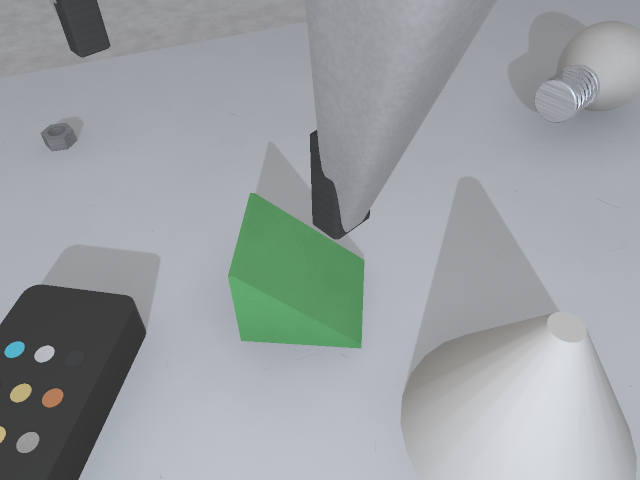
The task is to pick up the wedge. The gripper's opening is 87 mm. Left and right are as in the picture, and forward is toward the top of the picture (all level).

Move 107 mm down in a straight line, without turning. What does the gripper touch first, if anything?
Nothing
